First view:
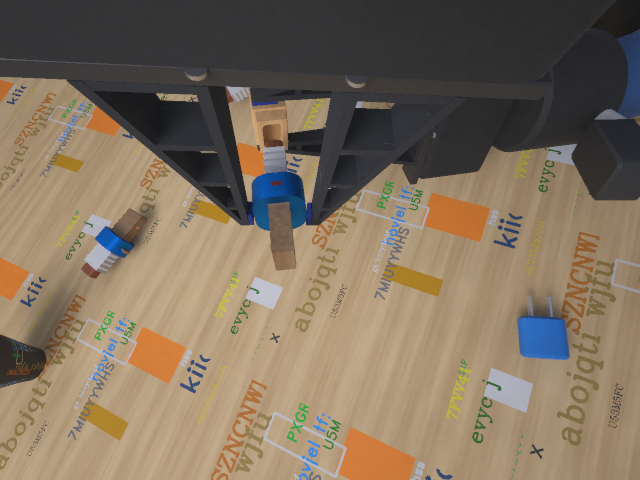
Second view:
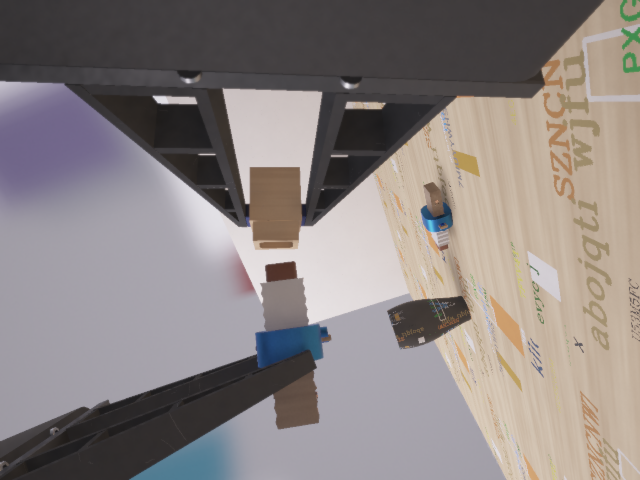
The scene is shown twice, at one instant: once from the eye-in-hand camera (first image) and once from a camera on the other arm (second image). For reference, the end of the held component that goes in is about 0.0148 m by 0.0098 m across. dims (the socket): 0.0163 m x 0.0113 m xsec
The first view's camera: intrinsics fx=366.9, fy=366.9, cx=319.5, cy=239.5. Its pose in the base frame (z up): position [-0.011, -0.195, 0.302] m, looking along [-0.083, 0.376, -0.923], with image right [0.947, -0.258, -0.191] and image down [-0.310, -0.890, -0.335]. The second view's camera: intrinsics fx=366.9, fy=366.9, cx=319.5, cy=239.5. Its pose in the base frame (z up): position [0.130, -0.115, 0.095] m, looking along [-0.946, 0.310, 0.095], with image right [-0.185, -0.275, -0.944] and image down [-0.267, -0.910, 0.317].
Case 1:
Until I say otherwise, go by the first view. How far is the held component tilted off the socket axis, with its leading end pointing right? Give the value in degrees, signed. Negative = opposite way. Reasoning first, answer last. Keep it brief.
Leading end at (274, 149)
50 mm back along its center line: (281, 222)
If it were straight, that would be at (288, 215)
The difference has a component of 8.9 px left
At about 2.05 px/mm, that's 8.9 / 2.05 = 4.3 mm
Its rear end leans asin(4.3 / 50) = 5° that way, so its leading end points right
Answer: +5

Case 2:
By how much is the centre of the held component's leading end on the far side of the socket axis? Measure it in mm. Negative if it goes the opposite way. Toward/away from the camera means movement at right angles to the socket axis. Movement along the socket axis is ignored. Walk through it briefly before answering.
The first view: leading end at (274, 149), socket at (273, 136)
The second view: leading end at (280, 264), socket at (276, 245)
Let g be the gap along the axis, d the offset away from the first view's camera, and s the offset to the right in the first view
s ≈ -0.7 mm
In the first view it looks 7.1 mm out along the axis: 0.61 g + 0.79 d = 7.1
In the second view it looks 9.1 mm out along the axis: 0.96 g - 0.03 d - 0.27 s = 9.1
Solving: g = 9.3 mm, d = 1.8 mm
Answer: +1.8

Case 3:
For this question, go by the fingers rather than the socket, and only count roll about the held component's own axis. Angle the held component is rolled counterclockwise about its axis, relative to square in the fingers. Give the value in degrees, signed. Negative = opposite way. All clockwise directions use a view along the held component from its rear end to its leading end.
+5

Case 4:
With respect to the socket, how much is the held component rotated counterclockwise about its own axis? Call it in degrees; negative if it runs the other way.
+3

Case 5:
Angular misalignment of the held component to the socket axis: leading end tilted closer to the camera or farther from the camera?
Closer
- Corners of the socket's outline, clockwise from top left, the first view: (262, 125), (282, 123), (283, 146), (264, 148)
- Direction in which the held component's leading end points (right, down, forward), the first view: [-0.13, -0.85, 0.51]
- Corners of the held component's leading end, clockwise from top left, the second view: (265, 264), (294, 260), (295, 263), (266, 267)
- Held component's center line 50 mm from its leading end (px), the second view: (292, 372)
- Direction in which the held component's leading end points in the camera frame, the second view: [-0.13, -0.97, 0.19]
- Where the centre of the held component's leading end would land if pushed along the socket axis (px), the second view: (280, 245)
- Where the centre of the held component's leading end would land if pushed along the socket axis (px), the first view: (272, 139)

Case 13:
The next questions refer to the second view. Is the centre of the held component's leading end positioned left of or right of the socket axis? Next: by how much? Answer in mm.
Right, 1.8 mm
